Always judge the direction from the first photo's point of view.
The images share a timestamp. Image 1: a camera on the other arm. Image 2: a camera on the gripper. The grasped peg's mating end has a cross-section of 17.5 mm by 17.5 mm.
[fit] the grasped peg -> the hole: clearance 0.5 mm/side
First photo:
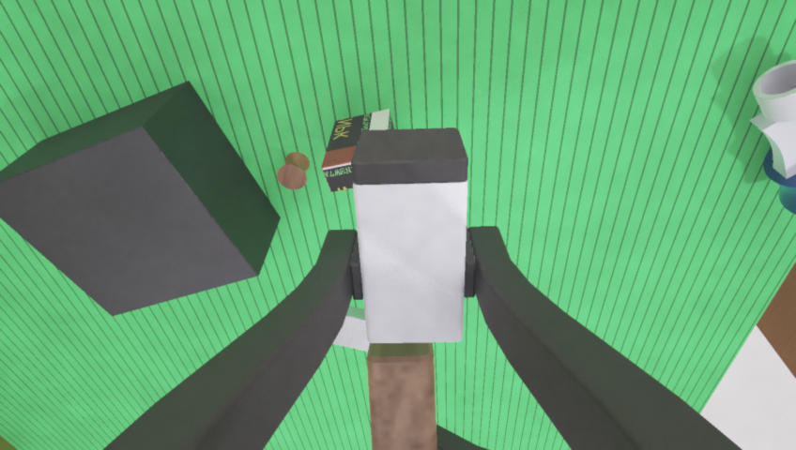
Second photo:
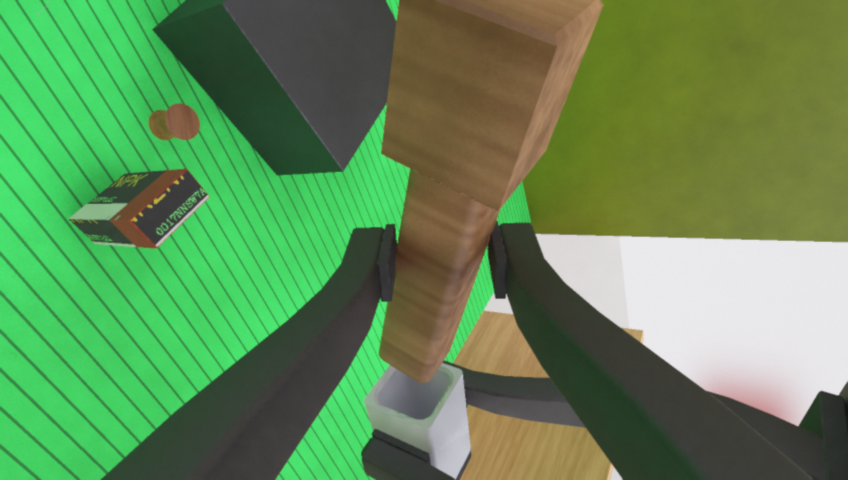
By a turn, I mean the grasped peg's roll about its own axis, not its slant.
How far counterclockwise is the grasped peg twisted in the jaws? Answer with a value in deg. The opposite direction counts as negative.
29
